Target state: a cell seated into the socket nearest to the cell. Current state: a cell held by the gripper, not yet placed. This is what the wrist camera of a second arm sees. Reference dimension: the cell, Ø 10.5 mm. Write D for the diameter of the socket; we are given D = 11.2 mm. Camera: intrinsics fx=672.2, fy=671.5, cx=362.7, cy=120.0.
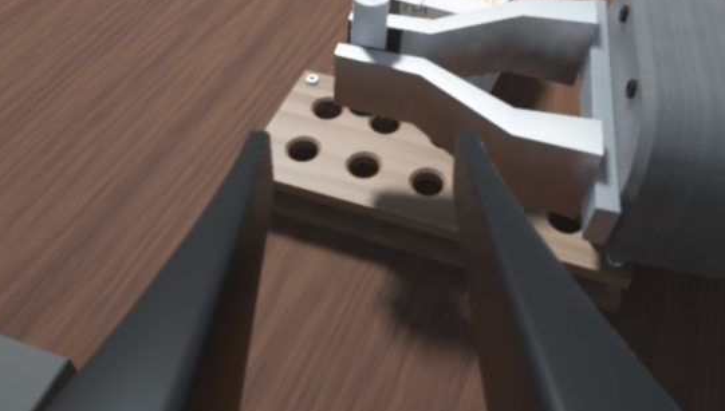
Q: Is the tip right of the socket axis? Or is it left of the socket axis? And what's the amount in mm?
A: 0.0 mm
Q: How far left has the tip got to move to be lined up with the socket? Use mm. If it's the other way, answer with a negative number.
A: 0.0
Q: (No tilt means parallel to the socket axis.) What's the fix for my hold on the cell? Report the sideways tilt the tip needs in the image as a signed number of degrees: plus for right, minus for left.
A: 3°
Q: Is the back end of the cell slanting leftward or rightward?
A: It slants rightward.
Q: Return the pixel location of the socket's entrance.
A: (363, 164)
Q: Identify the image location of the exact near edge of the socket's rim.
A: (364, 176)
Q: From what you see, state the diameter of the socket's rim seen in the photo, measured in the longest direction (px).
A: 31 px
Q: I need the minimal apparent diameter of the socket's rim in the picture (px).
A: 23 px
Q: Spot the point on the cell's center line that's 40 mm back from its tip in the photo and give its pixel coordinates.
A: (370, 6)
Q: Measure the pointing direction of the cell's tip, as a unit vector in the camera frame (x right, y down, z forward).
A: [-0.05, 0.71, 0.70]
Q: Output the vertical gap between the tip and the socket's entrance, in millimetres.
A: 28.0 mm
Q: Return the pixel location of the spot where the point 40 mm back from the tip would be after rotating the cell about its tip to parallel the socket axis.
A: (362, 3)
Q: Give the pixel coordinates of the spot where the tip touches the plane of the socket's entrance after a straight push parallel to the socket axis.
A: (363, 165)
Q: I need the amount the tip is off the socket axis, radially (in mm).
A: 0.1 mm
